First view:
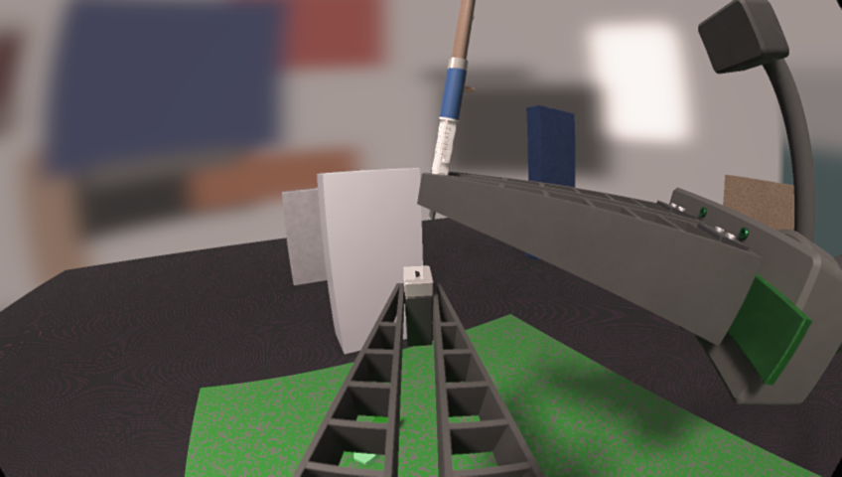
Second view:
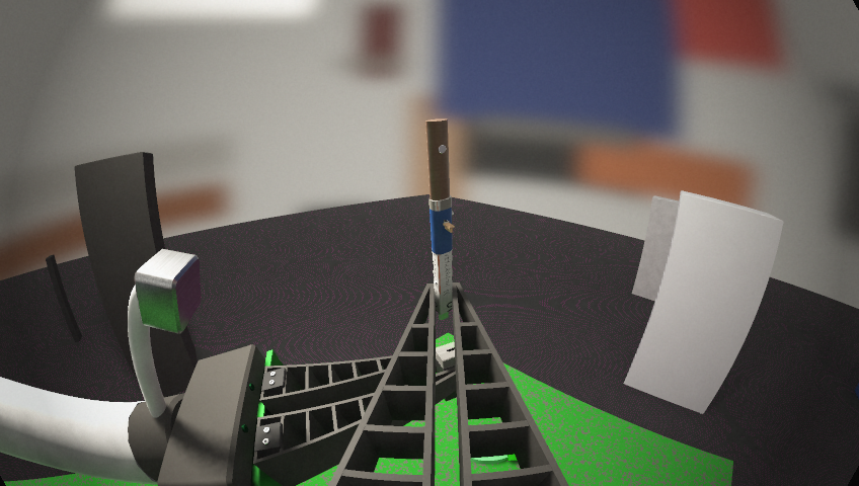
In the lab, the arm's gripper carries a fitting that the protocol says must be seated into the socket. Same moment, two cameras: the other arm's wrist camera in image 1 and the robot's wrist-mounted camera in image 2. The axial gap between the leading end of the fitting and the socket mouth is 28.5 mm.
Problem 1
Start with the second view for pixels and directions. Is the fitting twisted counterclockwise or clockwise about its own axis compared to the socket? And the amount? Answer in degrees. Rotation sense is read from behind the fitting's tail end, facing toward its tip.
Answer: Counterclockwise, 7°
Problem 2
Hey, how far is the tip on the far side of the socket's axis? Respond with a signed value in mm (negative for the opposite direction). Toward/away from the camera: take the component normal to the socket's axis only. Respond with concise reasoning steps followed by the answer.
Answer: The second view: tip at (444, 318), socket at (451, 349)
The first view: tip at (431, 218), socket at (417, 273)
Let g be the gap along the axis, d the offset away from the second view's camera, and s the offset to the right in the second view
s ≈ -3.1 mm
In the second view it looks 16.2 mm out along the axis: 0.75 g + 0.66 d + 0.01 s = 16.2
In the first view it looks 6.2 mm across the axis (right is positive): -0.94 d + 0.34 s = 6.2
Solving: g = 28.4 mm, d = -7.7 mm
=> -7.7
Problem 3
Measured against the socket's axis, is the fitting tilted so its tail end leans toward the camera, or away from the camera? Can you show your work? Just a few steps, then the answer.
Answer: If it were straight, the fitting would be seen about 55° from end-on
It's seen about 45° from end-on
Its tail end leans 55 - 45 = 10° toward the camera, so its tip points away from the camera
=> Toward
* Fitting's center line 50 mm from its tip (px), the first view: (452, 96)
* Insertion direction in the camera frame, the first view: [0.01, 0.94, 0.33]
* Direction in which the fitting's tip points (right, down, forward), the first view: [-0.15, 0.92, 0.36]
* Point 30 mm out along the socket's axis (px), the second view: (449, 306)
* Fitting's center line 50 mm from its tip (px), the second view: (441, 230)
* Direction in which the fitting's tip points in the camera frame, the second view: [0.06, 0.87, 0.50]
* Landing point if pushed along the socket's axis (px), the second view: (446, 358)
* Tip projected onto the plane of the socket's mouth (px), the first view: (431, 279)
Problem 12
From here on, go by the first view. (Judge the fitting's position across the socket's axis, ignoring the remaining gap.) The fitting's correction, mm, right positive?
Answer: -6.4 mm
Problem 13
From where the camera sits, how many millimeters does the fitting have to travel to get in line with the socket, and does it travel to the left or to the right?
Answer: 6.4 mm, to the left
